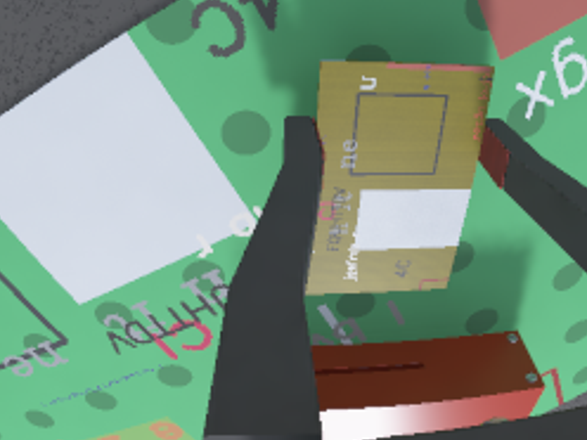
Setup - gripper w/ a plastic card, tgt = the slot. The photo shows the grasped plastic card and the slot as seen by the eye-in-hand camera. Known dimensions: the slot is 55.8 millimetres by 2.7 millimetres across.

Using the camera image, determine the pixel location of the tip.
[376, 291]

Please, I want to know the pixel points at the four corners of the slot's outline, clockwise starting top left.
[292, 370], [422, 362], [424, 367], [293, 375]

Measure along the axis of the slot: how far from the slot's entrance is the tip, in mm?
44.4 mm

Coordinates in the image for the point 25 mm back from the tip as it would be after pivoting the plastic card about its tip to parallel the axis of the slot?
[387, 236]

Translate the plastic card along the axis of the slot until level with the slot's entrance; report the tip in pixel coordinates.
[359, 369]

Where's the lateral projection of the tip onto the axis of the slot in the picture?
[376, 291]

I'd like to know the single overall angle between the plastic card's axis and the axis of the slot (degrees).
0
